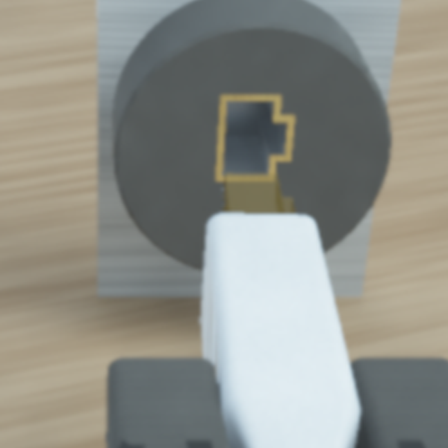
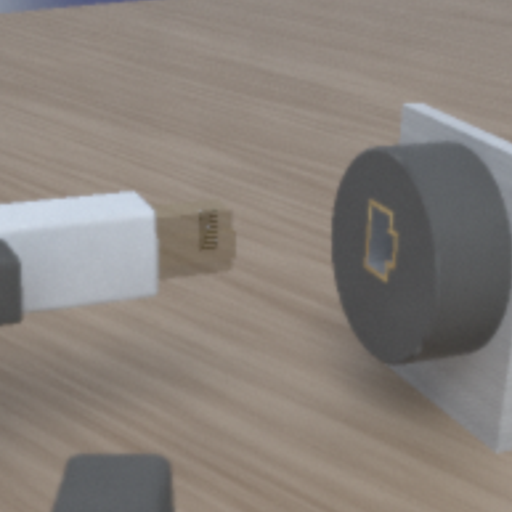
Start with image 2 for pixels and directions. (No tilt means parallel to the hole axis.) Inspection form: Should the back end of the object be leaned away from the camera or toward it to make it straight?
The back end should be leaned 2° toward the camera.
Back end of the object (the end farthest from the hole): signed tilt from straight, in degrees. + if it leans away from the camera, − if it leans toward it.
2°
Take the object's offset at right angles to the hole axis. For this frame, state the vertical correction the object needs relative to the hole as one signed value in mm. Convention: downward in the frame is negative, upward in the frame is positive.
-4.2 mm
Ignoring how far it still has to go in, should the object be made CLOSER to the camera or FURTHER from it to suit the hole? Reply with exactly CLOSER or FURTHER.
CLOSER
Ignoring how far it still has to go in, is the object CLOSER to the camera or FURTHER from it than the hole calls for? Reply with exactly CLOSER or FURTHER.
FURTHER
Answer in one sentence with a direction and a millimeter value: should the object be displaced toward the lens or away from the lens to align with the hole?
It should be displaced 2.2 mm toward the lens.
